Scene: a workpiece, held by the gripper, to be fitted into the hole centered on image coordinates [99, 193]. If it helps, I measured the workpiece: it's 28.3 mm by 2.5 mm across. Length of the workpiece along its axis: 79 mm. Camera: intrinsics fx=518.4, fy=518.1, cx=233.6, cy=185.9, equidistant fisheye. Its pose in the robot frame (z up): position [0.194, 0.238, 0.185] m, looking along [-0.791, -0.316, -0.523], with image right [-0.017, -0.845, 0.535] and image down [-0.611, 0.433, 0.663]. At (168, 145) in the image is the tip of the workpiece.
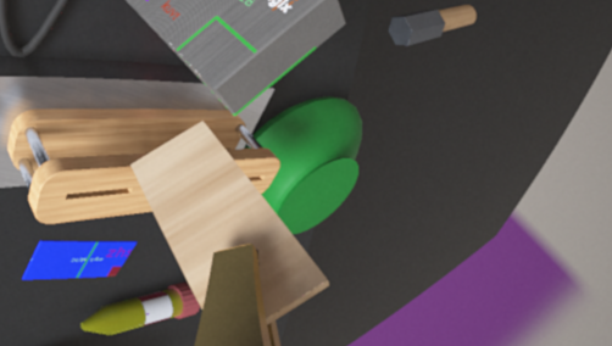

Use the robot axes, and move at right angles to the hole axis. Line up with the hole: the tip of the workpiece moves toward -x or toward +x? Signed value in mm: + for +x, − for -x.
-28.4
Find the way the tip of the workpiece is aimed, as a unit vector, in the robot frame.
[-0.24, -0.13, -0.96]
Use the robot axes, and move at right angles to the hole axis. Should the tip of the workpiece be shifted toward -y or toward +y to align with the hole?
+y
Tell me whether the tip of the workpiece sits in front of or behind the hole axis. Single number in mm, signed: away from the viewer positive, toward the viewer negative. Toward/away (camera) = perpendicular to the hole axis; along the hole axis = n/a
-22.8
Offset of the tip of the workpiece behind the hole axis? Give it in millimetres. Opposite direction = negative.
-22.8
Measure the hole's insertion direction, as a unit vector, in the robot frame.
[0.00, 0.00, -1.00]
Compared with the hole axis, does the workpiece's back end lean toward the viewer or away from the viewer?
toward
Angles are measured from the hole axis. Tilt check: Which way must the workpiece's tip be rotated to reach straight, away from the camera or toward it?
The tip must be rotated 15° toward the camera.
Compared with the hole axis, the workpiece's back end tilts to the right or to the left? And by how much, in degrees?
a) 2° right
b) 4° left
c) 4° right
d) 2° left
b
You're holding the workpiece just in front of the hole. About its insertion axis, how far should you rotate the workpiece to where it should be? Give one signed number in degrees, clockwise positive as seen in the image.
+43°
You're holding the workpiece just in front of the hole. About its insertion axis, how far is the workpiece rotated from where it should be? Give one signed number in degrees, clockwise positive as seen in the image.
-43°
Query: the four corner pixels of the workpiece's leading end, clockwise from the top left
(130, 164), (202, 120), (205, 125), (133, 169)
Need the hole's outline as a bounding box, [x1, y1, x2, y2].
[65, 187, 132, 199]
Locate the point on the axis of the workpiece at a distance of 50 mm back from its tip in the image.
(226, 237)
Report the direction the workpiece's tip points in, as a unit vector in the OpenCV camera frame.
[-0.40, -0.55, 0.73]
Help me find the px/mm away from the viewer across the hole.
1.6
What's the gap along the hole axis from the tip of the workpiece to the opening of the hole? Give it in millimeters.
17.3 mm
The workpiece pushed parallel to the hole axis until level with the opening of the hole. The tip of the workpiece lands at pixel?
(145, 115)
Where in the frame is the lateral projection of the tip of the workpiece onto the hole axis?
(117, 225)
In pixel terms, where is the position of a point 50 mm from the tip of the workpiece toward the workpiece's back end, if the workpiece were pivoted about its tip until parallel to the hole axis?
(250, 254)
